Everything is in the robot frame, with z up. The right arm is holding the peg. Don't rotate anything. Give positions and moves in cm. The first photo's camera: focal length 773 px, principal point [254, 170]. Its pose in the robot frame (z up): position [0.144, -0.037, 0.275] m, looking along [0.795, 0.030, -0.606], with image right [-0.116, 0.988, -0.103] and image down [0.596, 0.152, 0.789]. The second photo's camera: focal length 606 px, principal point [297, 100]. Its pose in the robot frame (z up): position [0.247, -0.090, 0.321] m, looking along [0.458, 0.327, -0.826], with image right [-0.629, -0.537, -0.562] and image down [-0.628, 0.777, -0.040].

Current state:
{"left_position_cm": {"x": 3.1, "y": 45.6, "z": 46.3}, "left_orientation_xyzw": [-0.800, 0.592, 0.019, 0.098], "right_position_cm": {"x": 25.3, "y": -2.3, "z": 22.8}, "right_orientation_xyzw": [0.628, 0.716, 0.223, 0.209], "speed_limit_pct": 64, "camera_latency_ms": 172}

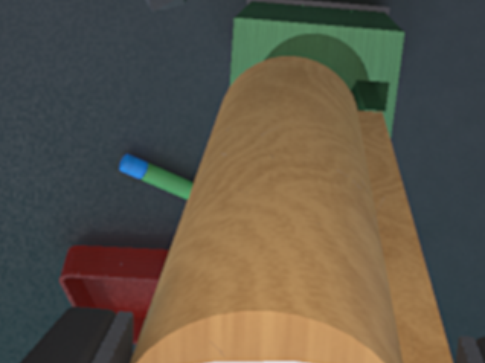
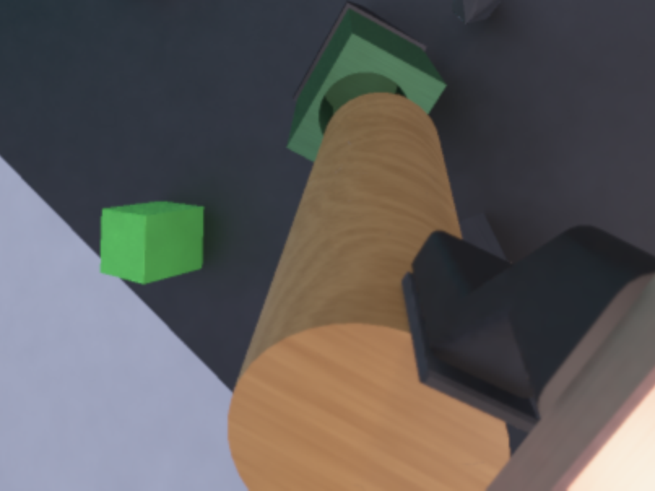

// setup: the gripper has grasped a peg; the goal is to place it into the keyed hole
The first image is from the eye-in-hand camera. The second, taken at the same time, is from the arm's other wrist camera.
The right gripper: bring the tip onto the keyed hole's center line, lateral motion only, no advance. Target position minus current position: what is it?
{"x": -0.1, "y": 0.7, "z": 0.0}

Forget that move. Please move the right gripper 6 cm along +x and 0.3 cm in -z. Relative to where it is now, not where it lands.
{"x": 6.0, "y": 0.0, "z": -0.3}

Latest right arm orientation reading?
[0.628, 0.716, 0.223, 0.209]
